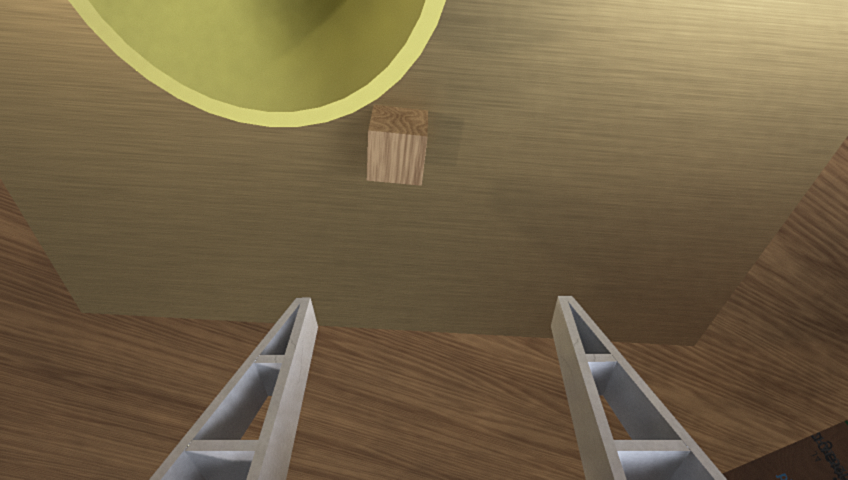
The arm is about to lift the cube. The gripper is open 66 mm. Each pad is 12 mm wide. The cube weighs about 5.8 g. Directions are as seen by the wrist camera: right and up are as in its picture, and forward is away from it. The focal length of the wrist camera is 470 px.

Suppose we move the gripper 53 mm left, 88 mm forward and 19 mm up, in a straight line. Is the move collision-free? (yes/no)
yes

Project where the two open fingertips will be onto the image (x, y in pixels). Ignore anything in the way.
[244, 242] and [386, 241]

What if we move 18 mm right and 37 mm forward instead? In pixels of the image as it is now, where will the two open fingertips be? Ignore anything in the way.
[389, 296] and [576, 295]

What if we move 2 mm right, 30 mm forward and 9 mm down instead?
[341, 324] and [536, 323]
